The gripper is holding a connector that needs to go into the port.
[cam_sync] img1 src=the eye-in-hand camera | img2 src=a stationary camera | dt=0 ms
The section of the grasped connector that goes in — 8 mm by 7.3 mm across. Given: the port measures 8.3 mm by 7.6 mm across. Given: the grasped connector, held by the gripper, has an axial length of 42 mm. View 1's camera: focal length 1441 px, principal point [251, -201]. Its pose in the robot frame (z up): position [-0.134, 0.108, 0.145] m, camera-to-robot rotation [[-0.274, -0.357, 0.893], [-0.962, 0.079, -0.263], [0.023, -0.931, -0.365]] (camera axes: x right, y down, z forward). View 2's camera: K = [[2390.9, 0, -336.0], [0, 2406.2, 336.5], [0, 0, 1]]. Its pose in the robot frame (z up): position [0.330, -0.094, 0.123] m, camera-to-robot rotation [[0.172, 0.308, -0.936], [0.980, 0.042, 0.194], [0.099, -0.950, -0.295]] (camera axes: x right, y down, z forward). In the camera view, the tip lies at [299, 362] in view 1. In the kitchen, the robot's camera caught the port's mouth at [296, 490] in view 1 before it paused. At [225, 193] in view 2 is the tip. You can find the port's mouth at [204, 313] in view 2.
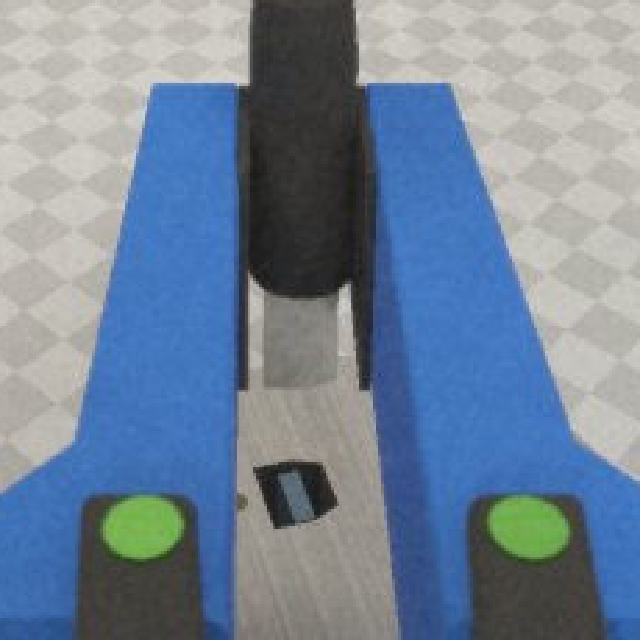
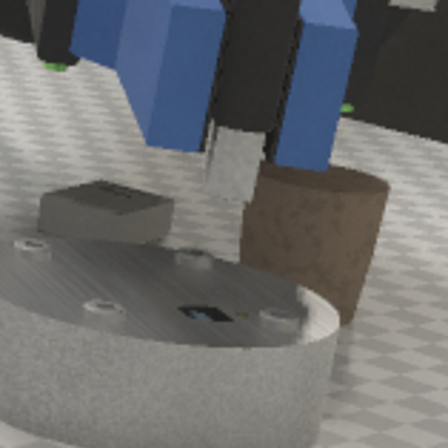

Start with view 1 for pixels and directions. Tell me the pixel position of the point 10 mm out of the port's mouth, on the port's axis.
[300, 418]

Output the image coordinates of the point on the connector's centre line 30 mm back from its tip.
[302, 98]

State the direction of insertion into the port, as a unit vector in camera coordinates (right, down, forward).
[-0.02, 0.93, 0.37]

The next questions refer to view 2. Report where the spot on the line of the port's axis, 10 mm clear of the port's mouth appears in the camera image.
[214, 254]

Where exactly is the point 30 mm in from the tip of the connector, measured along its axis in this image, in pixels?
[263, 11]

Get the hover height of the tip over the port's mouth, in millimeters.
19.8 mm

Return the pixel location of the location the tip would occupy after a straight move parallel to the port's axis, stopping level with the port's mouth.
[205, 309]

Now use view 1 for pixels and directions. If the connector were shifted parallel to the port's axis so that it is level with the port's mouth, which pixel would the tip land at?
[292, 509]

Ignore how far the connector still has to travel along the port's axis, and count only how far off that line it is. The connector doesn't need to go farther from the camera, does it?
Yes, it does.

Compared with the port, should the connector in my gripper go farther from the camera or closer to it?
It should go farther from the camera.

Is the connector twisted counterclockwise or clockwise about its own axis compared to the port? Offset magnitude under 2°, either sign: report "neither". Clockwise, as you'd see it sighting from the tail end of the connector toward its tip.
Clockwise

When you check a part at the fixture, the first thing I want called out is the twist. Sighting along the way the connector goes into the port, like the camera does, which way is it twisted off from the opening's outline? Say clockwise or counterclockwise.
clockwise

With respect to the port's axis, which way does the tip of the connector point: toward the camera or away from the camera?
Toward

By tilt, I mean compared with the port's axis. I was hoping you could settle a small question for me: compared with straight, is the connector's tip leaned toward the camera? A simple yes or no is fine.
Yes

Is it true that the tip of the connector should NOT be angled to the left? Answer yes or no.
no

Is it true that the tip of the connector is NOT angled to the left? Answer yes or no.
yes

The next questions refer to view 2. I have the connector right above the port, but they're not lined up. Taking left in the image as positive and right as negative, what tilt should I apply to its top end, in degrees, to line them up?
2°

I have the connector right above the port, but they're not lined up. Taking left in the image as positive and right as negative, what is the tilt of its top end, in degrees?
-2°
